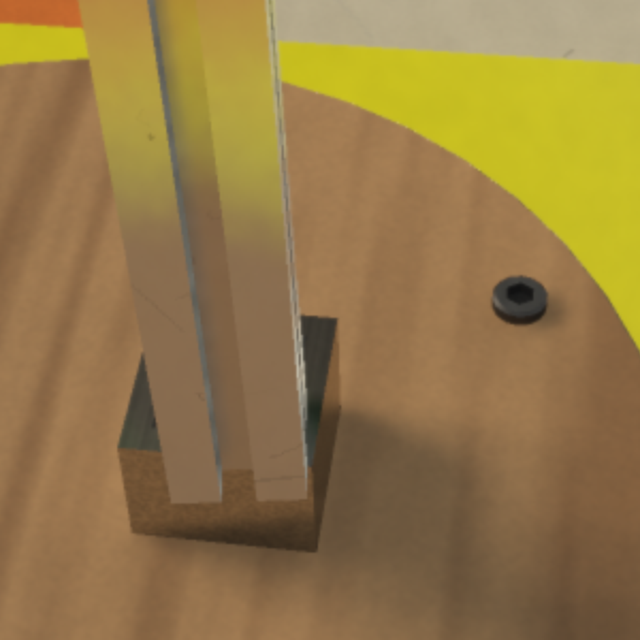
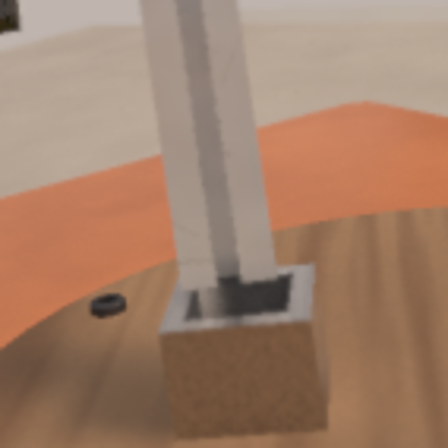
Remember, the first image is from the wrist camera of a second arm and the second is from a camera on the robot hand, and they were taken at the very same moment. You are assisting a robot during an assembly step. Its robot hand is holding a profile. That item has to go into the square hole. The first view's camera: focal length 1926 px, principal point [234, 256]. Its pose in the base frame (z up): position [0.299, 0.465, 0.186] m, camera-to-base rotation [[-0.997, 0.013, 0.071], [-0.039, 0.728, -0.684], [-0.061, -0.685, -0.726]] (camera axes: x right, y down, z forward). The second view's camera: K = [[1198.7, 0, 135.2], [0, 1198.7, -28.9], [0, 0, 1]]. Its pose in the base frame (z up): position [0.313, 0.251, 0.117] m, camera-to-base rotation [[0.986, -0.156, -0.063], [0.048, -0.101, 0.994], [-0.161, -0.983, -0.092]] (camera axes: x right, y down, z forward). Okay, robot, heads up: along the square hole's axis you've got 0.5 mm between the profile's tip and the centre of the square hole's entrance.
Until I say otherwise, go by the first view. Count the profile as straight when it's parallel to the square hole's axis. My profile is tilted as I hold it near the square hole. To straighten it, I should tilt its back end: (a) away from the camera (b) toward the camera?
a

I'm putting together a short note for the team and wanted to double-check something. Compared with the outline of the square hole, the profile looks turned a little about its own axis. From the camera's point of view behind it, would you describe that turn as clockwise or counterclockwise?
Counterclockwise

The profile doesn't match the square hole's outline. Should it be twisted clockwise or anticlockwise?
clockwise

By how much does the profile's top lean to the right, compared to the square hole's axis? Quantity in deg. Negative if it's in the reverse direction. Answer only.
-1.1

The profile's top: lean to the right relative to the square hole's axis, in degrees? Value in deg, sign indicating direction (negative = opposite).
-1.1

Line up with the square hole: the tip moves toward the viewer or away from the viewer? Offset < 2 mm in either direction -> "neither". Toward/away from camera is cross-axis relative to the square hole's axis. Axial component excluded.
away

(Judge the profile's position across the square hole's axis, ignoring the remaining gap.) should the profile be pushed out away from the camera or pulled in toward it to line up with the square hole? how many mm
pushed out away from the camera, 6.7 mm

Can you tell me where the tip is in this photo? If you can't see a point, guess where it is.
[239, 444]

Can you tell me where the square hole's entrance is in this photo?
[230, 381]

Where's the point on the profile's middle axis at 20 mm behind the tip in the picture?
[218, 276]

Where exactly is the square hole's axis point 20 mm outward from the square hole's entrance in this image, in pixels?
[212, 198]

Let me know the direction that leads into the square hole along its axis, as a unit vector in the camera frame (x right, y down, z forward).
[0.06, 0.69, 0.73]

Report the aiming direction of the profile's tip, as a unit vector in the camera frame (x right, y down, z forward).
[0.07, 0.64, 0.77]

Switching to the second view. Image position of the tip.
[227, 270]

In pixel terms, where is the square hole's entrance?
[240, 296]

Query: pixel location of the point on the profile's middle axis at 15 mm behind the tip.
[207, 133]

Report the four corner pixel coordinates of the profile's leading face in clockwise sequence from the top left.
[181, 264], [270, 252], [277, 278], [181, 291]

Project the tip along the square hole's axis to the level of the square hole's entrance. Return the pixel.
[228, 275]

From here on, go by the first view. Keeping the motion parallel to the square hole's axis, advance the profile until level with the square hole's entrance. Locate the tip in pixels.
[240, 448]

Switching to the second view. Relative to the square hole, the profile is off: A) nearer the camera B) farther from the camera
B

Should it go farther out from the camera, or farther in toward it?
Farther in toward the camera, 6.6 mm.

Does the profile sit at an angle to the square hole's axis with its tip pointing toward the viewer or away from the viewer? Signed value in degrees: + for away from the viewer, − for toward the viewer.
-3.6

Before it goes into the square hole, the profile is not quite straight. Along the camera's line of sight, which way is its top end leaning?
Away from the camera
